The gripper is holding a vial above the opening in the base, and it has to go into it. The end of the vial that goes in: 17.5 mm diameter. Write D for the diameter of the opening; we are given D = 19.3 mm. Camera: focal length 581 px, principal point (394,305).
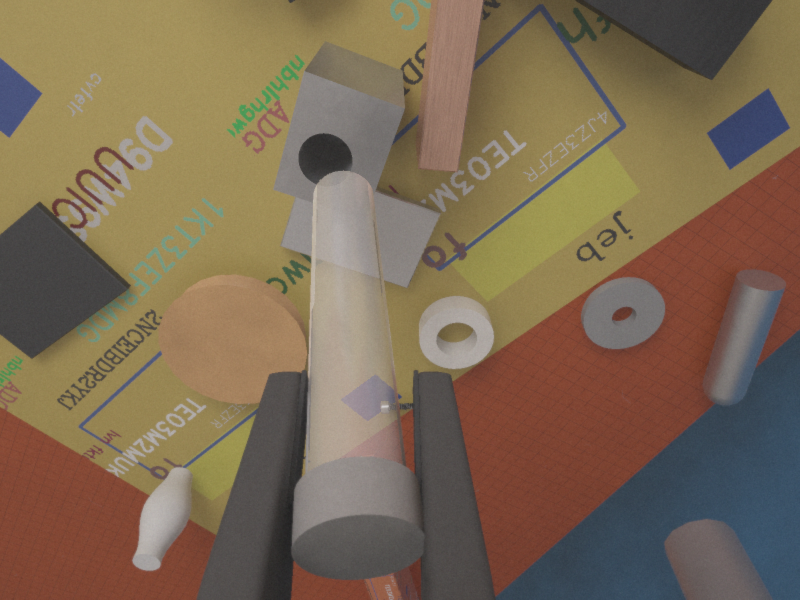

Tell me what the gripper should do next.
Swing the vial's back end 7.6° to the left and 7.3° toward the viewer, pivoting on its tip. Shift the vial 8 mm to the left and 6 mm away from the viewer. Then guide it straight in.
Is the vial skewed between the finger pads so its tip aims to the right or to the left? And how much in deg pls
5.1° left
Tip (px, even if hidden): (343,196)
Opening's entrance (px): (325,160)
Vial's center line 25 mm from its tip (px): (345,245)
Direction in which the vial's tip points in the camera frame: [-0.09, -0.66, 0.75]
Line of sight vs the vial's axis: 30.5°
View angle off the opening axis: 19.2°
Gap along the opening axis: 41 mm
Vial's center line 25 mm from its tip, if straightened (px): (336,232)
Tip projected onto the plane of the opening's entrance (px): (352,152)
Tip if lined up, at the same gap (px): (311,205)
